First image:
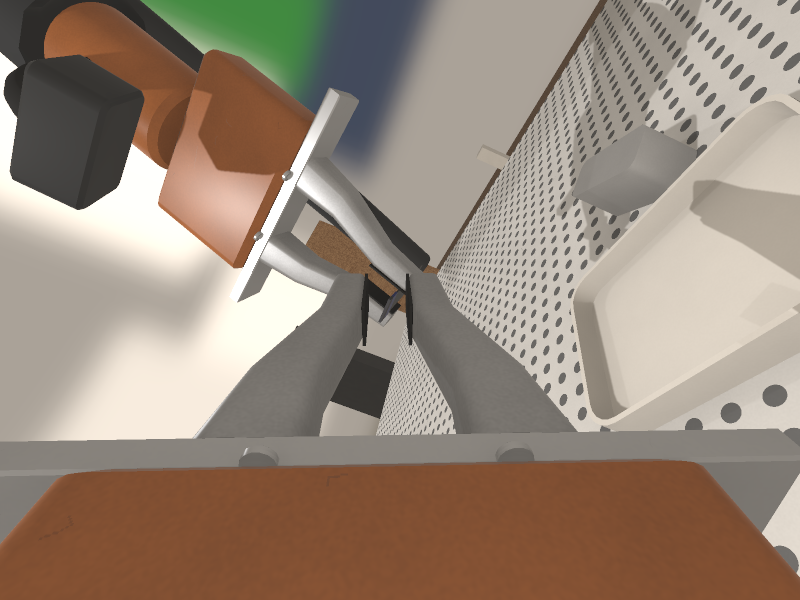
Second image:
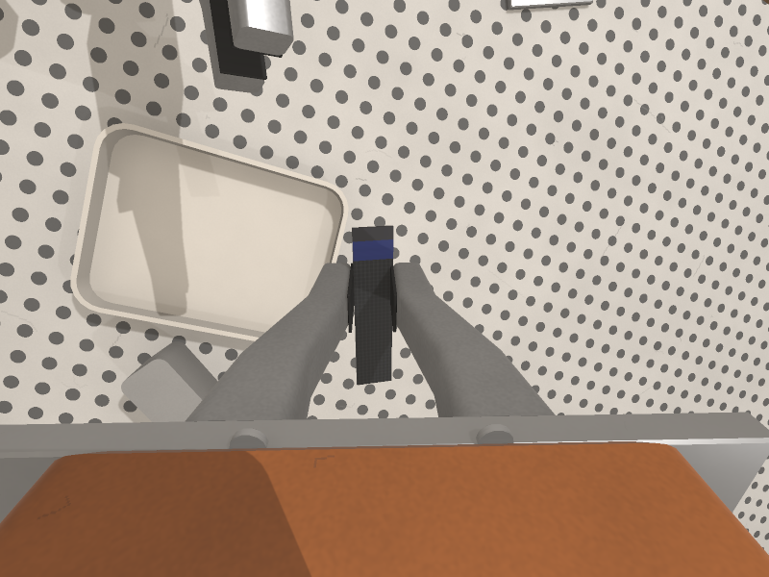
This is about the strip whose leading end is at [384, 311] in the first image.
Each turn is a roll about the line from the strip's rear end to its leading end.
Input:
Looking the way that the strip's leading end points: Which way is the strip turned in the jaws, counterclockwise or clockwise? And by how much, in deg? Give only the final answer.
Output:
11 deg clockwise
